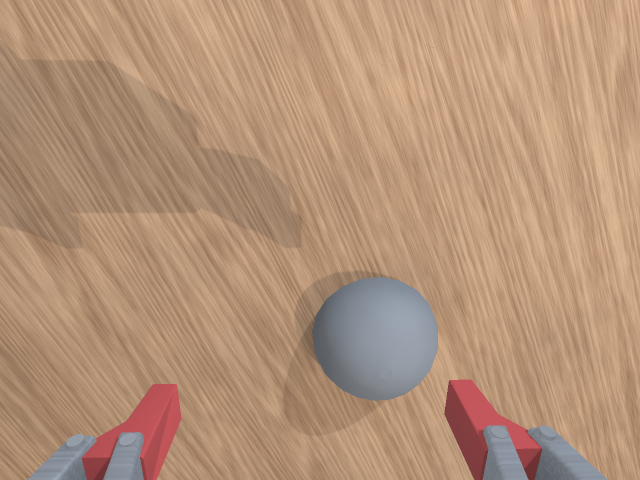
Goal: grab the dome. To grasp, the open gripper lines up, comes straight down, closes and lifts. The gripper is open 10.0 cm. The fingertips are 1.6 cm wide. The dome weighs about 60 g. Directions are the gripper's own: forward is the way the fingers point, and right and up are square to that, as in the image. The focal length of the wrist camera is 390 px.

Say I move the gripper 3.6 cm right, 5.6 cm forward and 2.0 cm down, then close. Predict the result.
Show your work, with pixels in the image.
Open fingertips: (285, 355) and (472, 353)
Their height above the table: 2.4 cm
Way in: clear.
The fingers overlap it by 1.3 cm from their tips.
They meet a corner or a slope.
That's too steep for friction to hold.
Answer: It slips out of the fingers as they lift.

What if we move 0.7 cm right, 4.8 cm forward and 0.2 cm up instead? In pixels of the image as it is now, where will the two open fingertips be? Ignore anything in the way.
(223, 326) and (427, 324)

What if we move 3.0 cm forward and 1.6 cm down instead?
(203, 384) and (420, 381)

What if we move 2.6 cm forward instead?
(197, 359) and (426, 356)

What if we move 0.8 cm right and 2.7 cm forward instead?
(216, 357) and (443, 354)

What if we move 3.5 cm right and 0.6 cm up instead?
(273, 387) and (540, 383)

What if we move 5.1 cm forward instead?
(211, 327) and (411, 325)

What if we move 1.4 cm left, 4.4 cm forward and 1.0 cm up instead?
(175, 319) and (388, 317)
